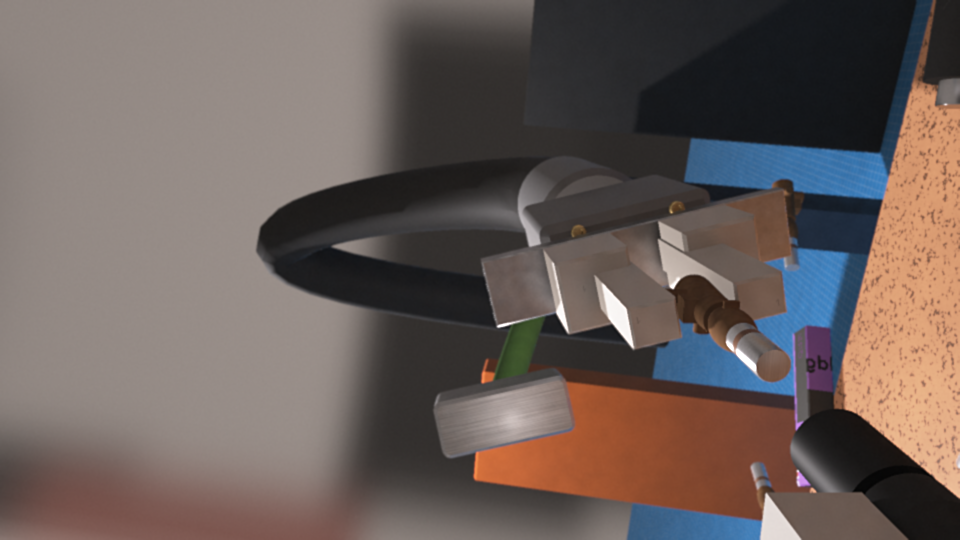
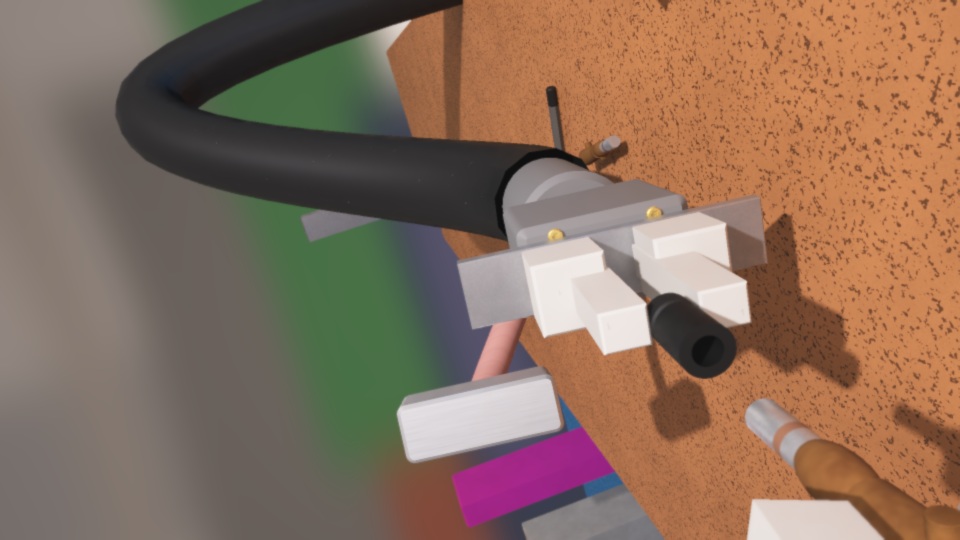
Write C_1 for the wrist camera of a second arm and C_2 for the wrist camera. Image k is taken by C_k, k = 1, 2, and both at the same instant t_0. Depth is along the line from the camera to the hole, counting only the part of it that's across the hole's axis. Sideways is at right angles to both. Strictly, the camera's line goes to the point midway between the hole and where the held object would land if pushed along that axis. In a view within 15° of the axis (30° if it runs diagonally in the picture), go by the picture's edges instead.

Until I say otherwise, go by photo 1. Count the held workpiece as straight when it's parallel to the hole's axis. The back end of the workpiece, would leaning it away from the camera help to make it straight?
No

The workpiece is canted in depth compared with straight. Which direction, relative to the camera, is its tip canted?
Toward the camera

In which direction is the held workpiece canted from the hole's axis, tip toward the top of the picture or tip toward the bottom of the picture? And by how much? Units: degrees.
0°

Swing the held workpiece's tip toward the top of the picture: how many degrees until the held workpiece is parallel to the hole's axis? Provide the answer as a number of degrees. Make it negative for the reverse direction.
0
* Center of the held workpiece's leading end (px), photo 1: (773, 366)
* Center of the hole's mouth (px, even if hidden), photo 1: (831, 446)
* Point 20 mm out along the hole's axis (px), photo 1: (777, 392)
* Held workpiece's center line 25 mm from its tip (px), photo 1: (728, 326)
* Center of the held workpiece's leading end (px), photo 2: (762, 415)
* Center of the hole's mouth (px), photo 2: (707, 351)
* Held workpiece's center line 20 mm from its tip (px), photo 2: (827, 469)
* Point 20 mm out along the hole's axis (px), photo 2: (751, 389)
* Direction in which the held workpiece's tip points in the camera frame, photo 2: [-0.08, -0.21, 0.98]
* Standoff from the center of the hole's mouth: 22.9 mm
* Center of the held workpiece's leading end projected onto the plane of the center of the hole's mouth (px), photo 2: (710, 367)
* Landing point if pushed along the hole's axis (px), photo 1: (835, 422)

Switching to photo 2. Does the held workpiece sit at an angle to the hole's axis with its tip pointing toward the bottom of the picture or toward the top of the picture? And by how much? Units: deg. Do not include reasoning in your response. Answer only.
2° down

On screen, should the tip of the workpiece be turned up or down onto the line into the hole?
up
